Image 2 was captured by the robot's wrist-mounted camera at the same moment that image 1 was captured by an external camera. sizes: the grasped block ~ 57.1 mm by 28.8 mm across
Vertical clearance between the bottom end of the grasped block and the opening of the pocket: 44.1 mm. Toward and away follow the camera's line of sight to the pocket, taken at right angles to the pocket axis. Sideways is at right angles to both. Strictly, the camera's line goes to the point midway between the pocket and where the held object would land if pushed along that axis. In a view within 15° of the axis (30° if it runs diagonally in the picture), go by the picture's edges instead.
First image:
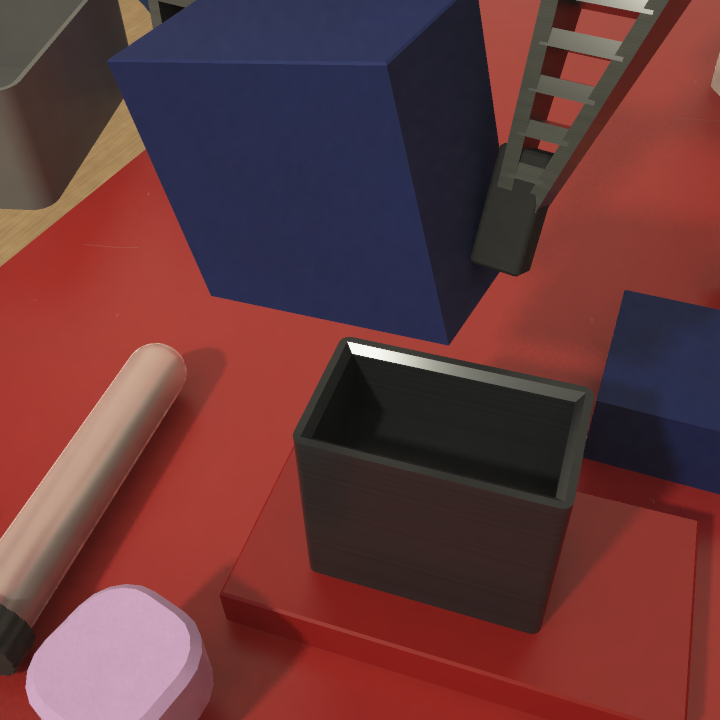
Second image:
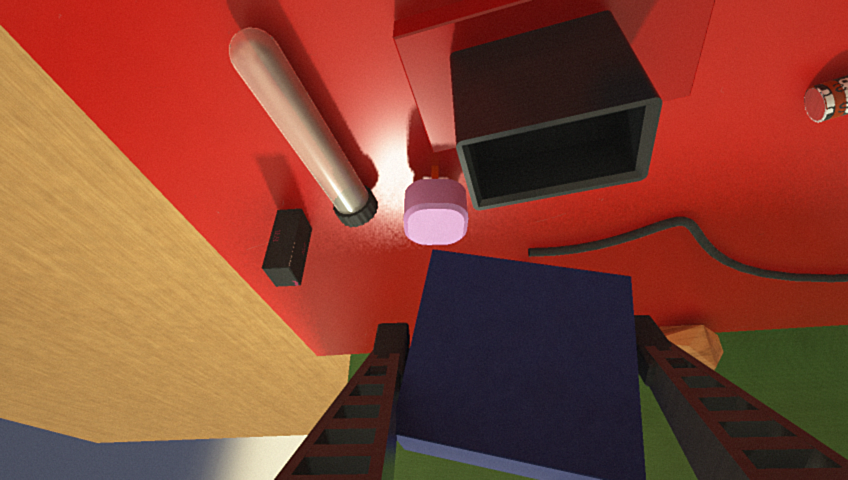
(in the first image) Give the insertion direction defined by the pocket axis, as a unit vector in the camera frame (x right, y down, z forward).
[0.03, 0.71, 0.71]
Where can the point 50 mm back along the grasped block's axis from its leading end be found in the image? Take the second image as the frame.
[506, 454]
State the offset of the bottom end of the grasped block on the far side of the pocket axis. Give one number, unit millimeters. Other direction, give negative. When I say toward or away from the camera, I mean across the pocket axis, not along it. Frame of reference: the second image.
6
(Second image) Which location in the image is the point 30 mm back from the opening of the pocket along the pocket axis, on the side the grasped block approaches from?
[573, 226]
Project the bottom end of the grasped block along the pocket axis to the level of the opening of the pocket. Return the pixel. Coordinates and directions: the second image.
[505, 185]
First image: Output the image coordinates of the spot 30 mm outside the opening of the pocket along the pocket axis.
[451, 323]
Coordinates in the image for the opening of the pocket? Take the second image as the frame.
[555, 162]
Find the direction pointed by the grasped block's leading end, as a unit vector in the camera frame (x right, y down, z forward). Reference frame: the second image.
[0.20, -0.82, 0.53]
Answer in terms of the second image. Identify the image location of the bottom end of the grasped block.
[521, 284]
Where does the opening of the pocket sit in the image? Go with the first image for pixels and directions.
[445, 414]
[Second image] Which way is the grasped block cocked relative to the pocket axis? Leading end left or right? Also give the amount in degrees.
right, 12 deg
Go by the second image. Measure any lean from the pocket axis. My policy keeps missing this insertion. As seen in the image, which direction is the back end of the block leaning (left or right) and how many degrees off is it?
Left, 12 degrees
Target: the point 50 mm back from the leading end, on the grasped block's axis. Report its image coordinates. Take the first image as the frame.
[286, 37]
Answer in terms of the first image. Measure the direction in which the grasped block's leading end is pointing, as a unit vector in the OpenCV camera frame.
[0.23, 0.73, 0.64]
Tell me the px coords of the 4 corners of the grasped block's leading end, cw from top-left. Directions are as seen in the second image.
[432, 248], [631, 275], [601, 316], [436, 290]
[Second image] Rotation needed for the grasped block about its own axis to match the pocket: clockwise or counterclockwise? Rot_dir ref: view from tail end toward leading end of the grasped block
counterclockwise
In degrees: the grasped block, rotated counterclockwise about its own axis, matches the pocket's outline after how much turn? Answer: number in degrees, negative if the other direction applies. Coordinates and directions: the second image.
12
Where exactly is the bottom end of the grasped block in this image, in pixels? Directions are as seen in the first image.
[356, 275]
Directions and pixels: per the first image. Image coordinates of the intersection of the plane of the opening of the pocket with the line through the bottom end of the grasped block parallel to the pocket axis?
[362, 417]
